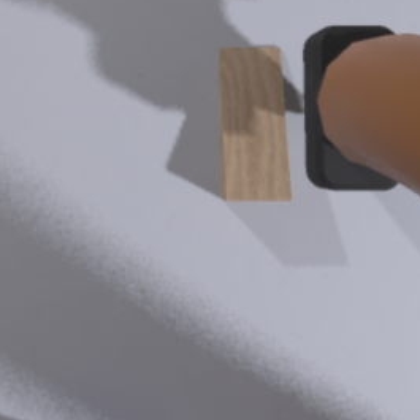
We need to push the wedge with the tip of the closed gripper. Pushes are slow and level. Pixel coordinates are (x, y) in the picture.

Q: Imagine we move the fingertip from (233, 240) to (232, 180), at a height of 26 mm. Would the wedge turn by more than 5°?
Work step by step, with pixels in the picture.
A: In the picture, it goes mostly up.
The center of mass is at (253, 143).
The push's line passes left of the center of mass.
Pushing up, left of the center of mass, turns it clockwise.
Answer: Yes.
